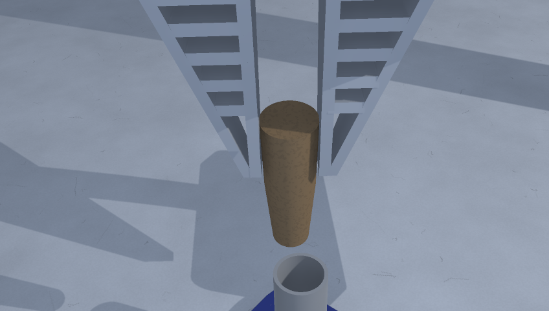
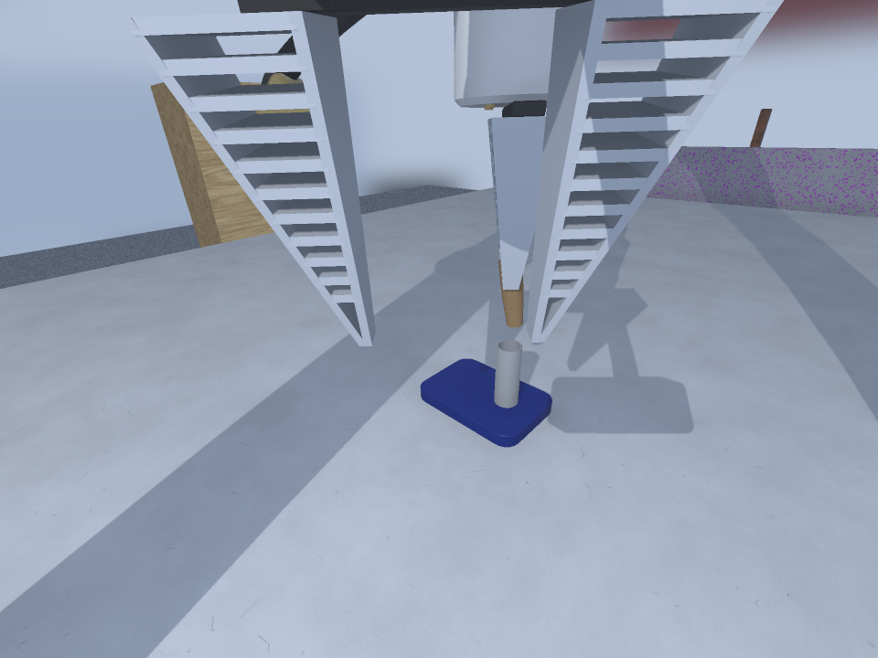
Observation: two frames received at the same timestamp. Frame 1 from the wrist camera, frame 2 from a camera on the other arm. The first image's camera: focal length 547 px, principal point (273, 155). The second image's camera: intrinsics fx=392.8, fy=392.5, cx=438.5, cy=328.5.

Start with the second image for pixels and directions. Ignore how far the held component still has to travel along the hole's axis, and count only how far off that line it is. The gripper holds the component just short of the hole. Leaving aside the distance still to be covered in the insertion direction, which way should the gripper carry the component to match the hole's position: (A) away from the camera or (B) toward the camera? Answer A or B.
B
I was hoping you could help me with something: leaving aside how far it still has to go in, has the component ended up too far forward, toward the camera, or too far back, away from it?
back
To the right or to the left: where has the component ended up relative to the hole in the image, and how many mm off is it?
To the right, 2 mm
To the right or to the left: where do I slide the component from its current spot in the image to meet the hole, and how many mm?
To the left, 2 mm
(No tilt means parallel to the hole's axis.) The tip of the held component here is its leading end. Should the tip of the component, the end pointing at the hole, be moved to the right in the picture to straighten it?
No
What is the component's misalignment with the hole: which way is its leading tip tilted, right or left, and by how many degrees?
Right, 7 degrees
